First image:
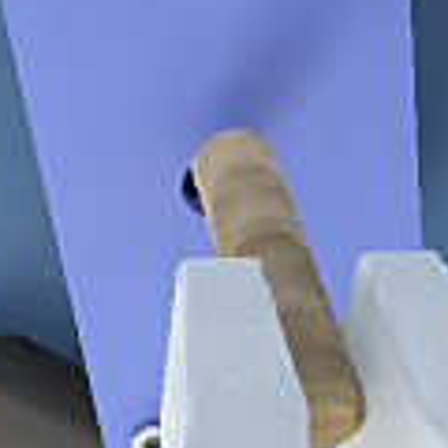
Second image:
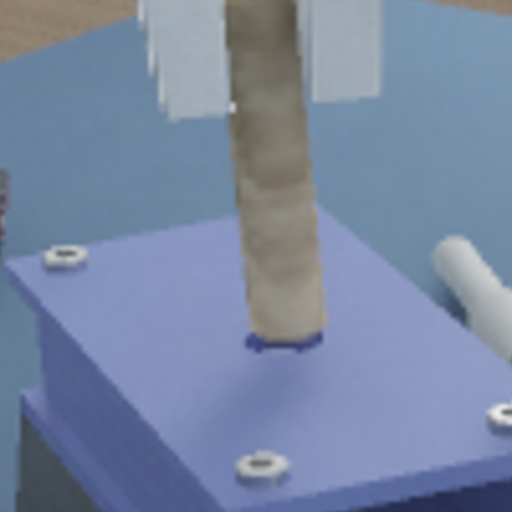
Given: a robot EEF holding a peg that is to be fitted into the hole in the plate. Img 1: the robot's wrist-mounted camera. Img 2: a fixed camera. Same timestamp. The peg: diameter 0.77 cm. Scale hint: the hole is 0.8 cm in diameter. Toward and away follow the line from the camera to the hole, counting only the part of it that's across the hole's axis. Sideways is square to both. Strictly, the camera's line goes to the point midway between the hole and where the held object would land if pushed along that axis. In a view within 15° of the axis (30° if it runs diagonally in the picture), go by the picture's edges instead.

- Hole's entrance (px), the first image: (222, 184)
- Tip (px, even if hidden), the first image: (230, 155)
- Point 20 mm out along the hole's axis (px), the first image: (263, 312)
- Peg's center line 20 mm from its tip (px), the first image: (276, 291)
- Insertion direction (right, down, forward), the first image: [-0.02, -0.64, 0.76]
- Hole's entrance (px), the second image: (283, 339)
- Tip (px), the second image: (289, 334)
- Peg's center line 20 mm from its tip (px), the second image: (269, 144)
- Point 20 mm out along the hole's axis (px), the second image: (266, 154)
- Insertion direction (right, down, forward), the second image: [0.14, 0.95, 0.29]
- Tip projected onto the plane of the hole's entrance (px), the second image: (291, 357)
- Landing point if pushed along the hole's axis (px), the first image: (225, 141)

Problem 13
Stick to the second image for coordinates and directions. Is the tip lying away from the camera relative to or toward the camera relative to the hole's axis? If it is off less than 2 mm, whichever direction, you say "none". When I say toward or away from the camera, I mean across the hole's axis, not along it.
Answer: Toward

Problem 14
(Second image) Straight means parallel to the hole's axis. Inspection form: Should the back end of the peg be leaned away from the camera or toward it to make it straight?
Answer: The back end should be leaned 2° toward the camera.

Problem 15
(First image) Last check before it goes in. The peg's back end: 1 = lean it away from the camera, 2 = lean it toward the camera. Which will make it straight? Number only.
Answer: 2

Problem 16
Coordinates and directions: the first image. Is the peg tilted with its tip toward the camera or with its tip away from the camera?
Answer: It's tilted 2° with its tip toward the camera.
